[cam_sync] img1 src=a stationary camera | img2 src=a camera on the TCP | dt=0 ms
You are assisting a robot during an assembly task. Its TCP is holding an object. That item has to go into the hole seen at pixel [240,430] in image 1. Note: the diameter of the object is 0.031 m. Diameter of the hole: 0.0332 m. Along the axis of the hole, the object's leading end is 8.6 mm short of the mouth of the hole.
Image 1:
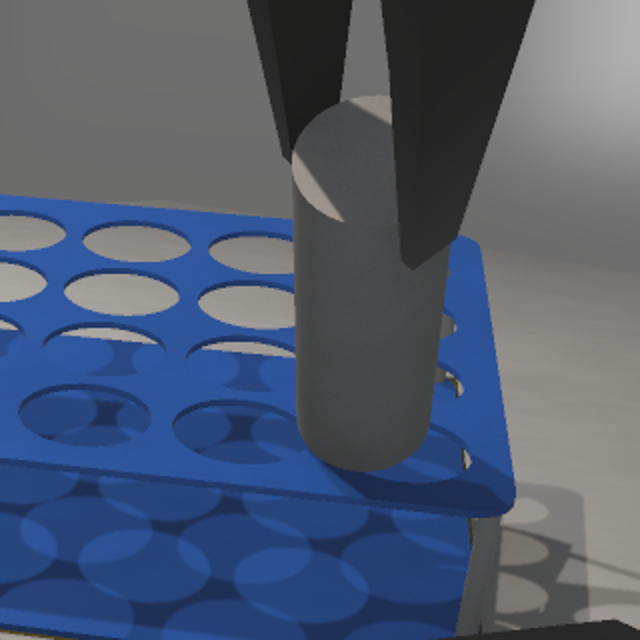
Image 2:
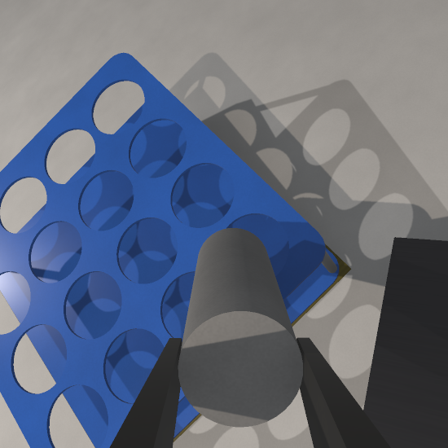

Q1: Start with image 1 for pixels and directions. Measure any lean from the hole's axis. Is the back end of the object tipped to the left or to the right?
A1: left
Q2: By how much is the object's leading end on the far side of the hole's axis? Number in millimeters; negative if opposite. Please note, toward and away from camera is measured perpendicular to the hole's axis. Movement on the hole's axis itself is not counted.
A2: -0.6
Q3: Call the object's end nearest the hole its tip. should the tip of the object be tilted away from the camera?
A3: no
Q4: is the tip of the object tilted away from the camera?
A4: yes
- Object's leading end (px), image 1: (362, 414)
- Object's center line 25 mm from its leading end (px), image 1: (365, 358)
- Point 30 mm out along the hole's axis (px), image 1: (252, 318)
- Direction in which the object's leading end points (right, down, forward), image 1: [0.19, 0.47, 0.86]
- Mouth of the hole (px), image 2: (193, 307)
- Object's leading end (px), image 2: (233, 262)
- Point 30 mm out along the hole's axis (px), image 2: (164, 299)
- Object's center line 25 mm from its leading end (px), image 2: (234, 280)
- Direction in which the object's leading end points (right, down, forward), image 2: [0.00, -0.18, 0.98]
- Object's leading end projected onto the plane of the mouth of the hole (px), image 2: (239, 266)
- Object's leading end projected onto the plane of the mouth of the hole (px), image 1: (358, 446)
